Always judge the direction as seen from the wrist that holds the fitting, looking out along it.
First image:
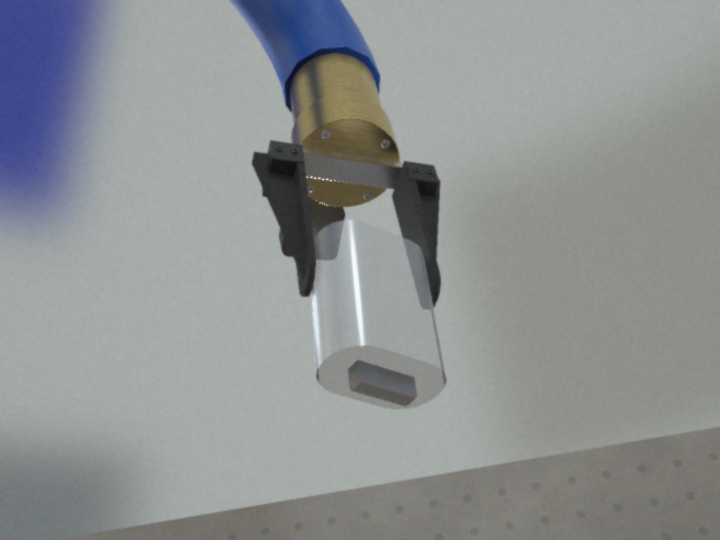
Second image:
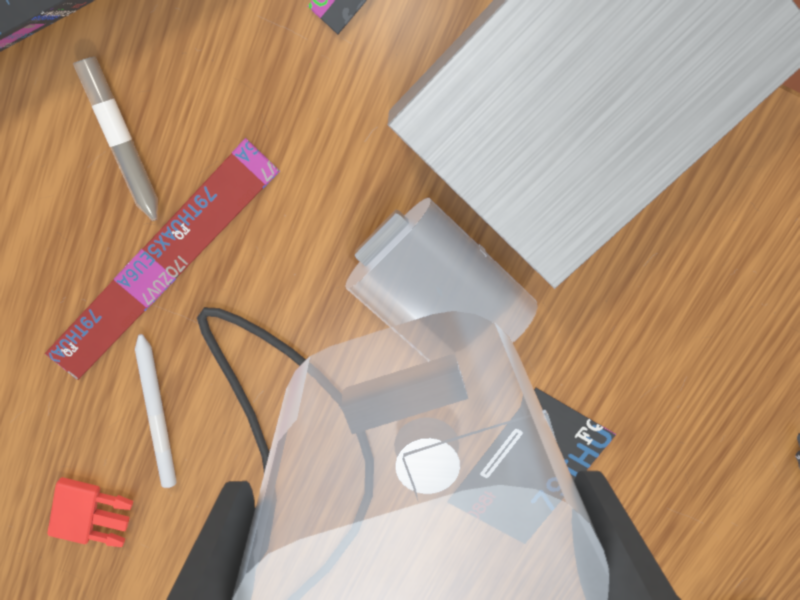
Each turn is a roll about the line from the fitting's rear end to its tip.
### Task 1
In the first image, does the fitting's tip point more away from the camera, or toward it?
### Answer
Toward
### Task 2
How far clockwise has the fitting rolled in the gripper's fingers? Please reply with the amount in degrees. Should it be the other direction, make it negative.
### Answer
-17
